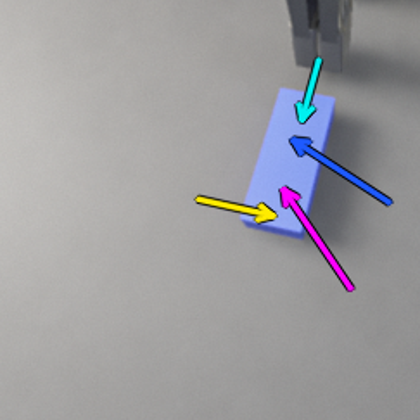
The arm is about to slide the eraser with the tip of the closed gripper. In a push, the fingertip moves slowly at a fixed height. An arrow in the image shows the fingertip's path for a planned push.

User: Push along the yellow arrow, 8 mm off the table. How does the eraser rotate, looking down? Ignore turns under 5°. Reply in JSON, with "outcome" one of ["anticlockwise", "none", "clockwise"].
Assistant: {"outcome": "anticlockwise"}
